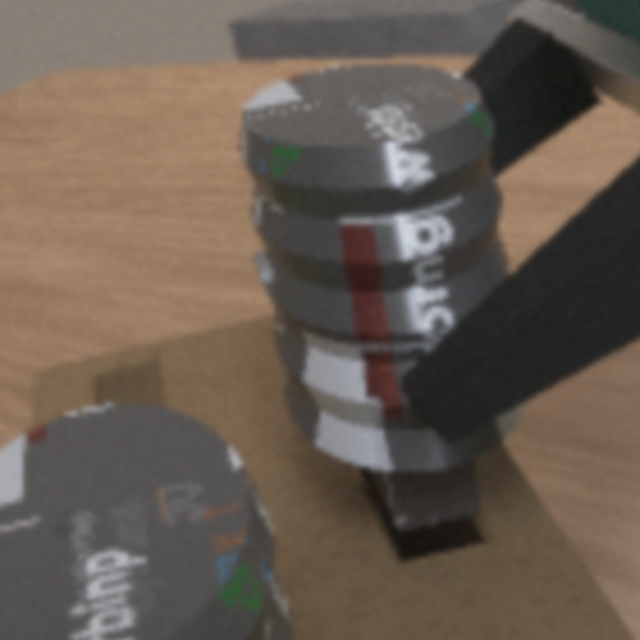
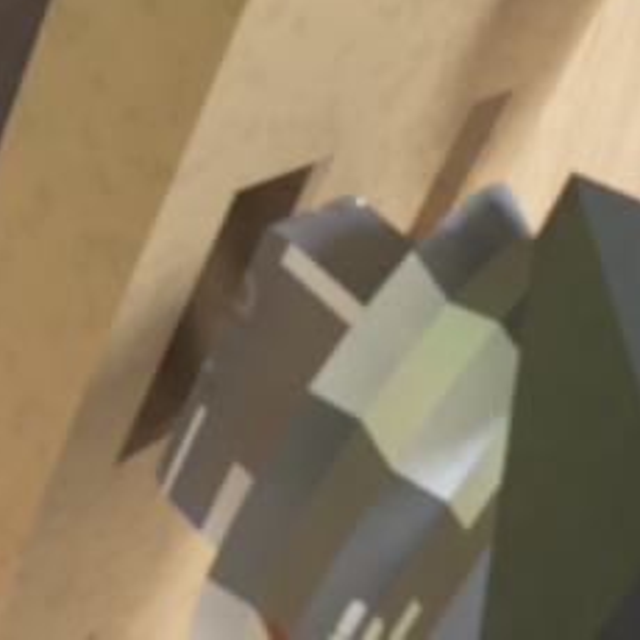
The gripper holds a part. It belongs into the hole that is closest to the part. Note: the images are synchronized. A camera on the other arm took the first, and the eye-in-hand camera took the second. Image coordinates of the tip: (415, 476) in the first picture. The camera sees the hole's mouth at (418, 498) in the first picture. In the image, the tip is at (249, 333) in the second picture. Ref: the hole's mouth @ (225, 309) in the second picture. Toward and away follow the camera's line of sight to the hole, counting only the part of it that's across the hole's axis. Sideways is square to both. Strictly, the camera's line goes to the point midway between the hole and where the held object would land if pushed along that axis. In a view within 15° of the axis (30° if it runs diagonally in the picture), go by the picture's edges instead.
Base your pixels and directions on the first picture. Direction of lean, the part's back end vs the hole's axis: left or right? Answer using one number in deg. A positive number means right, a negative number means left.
0.0
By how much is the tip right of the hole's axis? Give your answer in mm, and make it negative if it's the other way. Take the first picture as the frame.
0
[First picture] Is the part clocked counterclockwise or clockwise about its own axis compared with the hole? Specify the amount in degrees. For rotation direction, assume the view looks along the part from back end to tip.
0.0 degrees
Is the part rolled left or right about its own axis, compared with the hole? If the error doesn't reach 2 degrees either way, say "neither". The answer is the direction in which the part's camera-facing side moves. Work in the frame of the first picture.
neither
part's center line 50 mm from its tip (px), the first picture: (362, 130)
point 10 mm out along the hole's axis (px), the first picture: (408, 435)
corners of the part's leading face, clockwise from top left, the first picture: (359, 444), (429, 428), (478, 513), (399, 531)
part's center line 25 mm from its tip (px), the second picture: (440, 515)
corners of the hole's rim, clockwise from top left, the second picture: (240, 196), (325, 164), (212, 403), (124, 455)
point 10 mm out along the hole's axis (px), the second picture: (296, 377)
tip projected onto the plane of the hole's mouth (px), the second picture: (224, 309)
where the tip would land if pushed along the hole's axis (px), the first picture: (418, 498)
